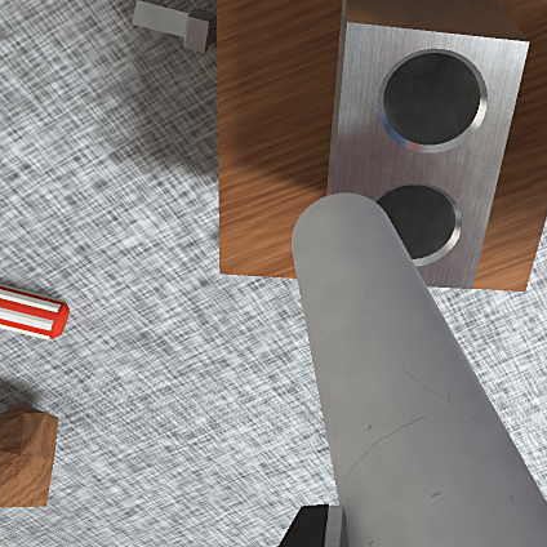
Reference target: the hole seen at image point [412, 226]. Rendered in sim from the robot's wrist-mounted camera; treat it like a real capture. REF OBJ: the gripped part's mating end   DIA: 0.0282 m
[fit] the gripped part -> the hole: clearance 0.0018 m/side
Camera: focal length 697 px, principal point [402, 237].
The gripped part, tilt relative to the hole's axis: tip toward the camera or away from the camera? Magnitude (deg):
9° away
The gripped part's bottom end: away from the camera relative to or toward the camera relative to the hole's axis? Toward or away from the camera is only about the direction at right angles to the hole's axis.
Toward
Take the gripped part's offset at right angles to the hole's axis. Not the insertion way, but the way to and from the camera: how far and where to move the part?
30.1 mm farther from the camera
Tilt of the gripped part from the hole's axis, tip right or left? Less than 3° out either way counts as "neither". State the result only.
Left
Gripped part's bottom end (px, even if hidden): [342, 240]
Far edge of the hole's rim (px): [415, 262]
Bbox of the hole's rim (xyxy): [368, 187, 456, 262]
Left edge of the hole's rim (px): [368, 230]
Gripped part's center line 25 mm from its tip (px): [357, 280]
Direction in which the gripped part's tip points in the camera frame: [-0.22, -0.38, 0.90]
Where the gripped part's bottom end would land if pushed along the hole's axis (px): [341, 157]
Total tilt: 13°
